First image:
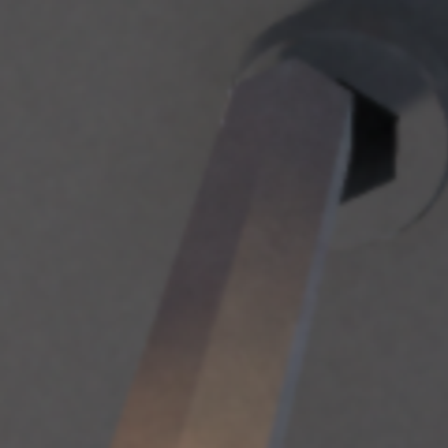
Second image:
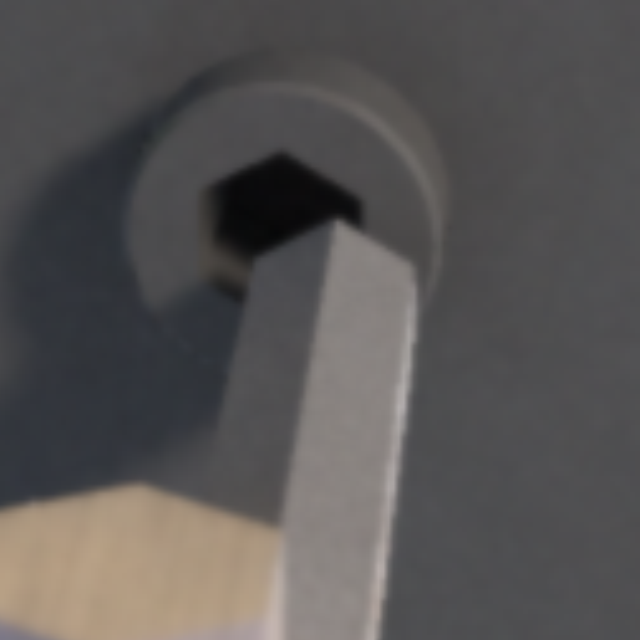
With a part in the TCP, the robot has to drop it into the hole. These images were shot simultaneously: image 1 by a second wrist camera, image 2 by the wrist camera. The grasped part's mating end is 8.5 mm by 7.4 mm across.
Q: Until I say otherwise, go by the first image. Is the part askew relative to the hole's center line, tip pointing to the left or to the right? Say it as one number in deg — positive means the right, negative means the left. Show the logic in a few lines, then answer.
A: Tip at (293, 117)
30 mm back along its center line: (231, 336)
If it were straight, that would be at (250, 336)
The difference has a component of 18.9 px to the left
At about 18.82 px/mm, that's 18.9 / 18.82 = 1.0 mm
Its tail end leans asin(1.0 / 30) = 2° that way, so its tip points to the right
Answer: 2
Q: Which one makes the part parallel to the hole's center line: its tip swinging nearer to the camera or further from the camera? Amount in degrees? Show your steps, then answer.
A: If it were straight, the part would be seen about 23° from end-on
It's seen about 24° from end-on
Its tail end leans 24 - 23 = 1° further from the camera, so its tip points nearer to the camera
Answer: 1° further
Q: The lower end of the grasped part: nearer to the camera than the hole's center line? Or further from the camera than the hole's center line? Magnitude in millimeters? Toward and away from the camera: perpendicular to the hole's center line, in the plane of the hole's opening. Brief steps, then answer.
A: The first image: tip at (293, 117), hole at (336, 144)
The second image: tip at (335, 301), hole at (280, 240)
Let g be the gap along the axis, d the offset away from the first image's camera, and s the offset to the right in the first image
s ≈ -3.0 mm
In the first image it looks -1.2 mm out along the axis: 0.4 g + 0.92 d + 0.02 s = -1.2
In the second image it looks 1.9 mm out along the axis: 0.4 g - 0.91 d + 0.12 s = 1.9
Solving: g = 1.4 mm, d = -1.9 mm
Answer: 1.9 mm nearer
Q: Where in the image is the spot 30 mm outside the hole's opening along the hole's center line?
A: (301, 364)
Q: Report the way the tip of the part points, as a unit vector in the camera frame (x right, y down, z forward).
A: [0.10, -0.50, 0.86]
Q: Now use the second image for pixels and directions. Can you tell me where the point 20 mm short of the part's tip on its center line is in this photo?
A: (302, 493)
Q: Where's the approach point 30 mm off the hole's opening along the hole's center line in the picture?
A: (193, 534)
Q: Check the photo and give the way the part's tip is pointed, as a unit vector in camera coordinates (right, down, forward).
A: [0.03, -0.50, 0.86]
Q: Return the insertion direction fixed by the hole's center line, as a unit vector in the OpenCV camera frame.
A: [0.07, -0.50, 0.86]
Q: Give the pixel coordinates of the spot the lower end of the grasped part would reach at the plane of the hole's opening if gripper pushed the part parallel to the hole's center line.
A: (338, 288)
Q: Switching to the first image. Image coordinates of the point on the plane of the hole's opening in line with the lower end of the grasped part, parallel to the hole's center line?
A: (295, 108)
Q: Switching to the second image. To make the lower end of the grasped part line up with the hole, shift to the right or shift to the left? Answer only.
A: Left
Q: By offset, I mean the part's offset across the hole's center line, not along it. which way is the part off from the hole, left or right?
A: right
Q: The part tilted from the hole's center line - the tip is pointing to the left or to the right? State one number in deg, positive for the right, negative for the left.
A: -2
